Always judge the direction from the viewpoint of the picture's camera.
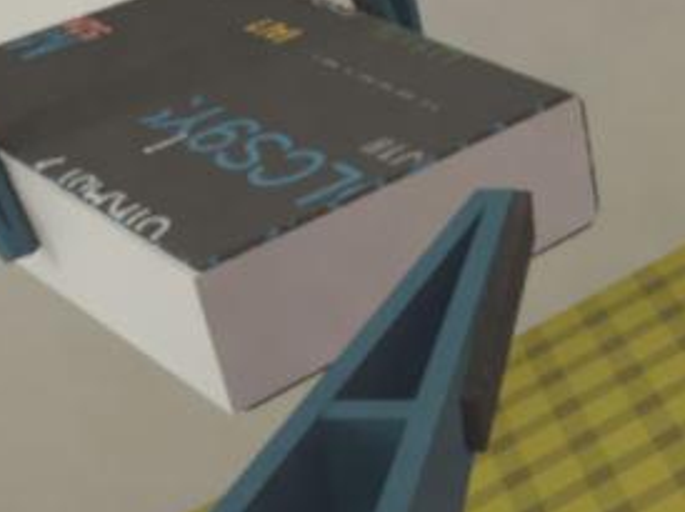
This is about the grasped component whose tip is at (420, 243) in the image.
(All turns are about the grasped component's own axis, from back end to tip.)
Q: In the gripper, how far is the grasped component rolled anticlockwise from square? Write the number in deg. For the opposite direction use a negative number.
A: 6
